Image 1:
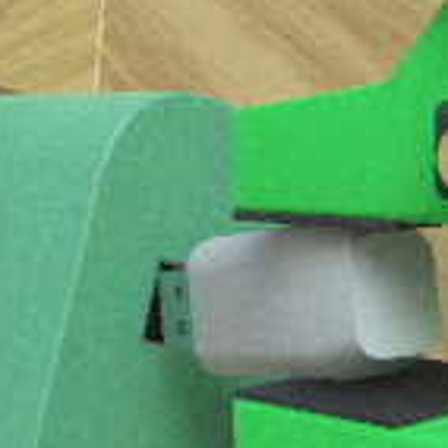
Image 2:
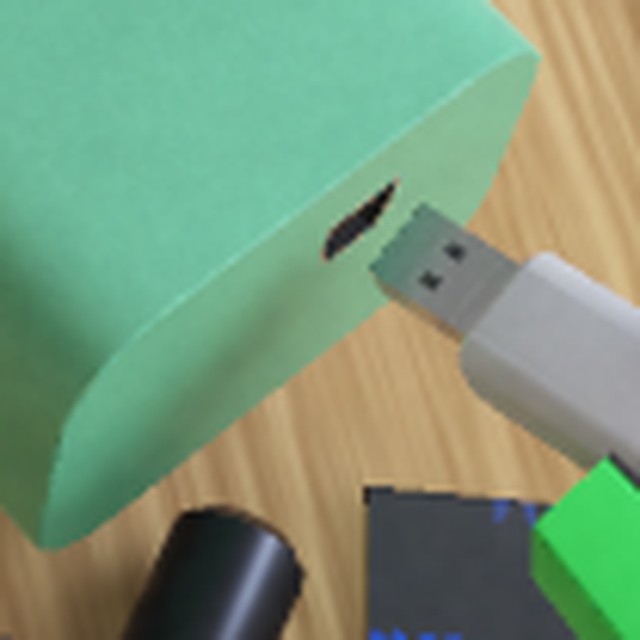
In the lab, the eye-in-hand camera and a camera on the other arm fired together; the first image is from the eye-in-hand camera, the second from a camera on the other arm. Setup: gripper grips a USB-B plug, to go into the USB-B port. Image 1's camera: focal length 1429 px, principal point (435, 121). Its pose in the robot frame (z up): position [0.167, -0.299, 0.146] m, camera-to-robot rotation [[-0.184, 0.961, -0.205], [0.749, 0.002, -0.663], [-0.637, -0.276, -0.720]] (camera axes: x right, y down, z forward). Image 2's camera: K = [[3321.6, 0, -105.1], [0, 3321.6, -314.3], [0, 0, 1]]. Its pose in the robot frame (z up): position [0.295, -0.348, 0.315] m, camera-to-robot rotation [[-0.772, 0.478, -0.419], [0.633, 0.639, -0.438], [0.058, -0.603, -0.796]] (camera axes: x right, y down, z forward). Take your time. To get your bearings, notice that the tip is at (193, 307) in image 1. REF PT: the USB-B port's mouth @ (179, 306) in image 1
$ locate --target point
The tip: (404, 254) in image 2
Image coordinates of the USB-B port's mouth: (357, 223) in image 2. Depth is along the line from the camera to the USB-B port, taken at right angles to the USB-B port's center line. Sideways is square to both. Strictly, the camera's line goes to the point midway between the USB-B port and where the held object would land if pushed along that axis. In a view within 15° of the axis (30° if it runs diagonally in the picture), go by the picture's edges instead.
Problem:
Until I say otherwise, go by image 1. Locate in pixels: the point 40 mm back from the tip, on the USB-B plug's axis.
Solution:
(374, 294)

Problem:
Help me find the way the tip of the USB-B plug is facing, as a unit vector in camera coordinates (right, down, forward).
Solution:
[-0.51, 0.14, 0.85]

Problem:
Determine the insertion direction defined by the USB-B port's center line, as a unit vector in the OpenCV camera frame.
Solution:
[-0.75, 0.00, 0.66]

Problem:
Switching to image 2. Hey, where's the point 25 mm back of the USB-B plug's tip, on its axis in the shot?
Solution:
(626, 399)

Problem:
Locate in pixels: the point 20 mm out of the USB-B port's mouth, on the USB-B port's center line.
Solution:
(513, 383)

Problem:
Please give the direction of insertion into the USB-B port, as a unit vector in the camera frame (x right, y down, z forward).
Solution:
[-0.63, -0.64, 0.44]

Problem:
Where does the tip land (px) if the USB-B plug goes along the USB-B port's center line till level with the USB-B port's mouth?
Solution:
(361, 210)

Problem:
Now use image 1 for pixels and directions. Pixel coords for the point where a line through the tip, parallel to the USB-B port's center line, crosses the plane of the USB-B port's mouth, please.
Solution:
(160, 302)

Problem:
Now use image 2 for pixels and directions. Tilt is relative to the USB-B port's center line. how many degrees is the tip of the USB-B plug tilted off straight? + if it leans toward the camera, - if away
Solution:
-16°

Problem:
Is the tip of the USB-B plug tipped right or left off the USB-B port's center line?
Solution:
left

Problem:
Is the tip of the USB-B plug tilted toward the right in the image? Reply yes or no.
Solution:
no

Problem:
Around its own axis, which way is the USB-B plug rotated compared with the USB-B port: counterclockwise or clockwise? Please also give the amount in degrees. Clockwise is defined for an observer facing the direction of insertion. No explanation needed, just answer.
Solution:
counterclockwise, 17°

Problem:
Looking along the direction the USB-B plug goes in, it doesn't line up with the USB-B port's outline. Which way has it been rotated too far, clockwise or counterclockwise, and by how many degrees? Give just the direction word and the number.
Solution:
counterclockwise 17

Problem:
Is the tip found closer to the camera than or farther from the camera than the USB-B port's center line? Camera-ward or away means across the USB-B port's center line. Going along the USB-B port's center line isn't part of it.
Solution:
closer

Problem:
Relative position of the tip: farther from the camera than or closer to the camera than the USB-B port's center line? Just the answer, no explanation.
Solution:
closer
